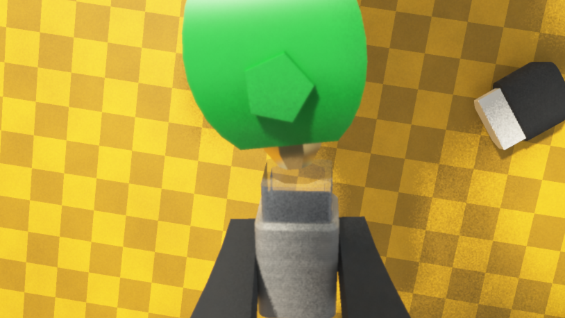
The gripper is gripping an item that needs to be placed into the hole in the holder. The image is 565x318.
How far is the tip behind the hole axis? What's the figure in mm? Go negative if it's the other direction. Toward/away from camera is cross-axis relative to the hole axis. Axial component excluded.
-5.4
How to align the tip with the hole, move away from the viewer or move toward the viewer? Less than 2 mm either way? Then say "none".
away
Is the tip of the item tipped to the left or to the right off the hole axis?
right
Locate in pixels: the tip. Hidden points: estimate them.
[295, 162]
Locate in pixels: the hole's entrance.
[297, 172]
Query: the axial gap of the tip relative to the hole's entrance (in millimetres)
4.3 mm
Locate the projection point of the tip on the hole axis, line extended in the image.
[297, 152]
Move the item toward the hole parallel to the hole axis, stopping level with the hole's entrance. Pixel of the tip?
[295, 183]
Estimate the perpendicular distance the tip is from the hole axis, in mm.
5.4 mm
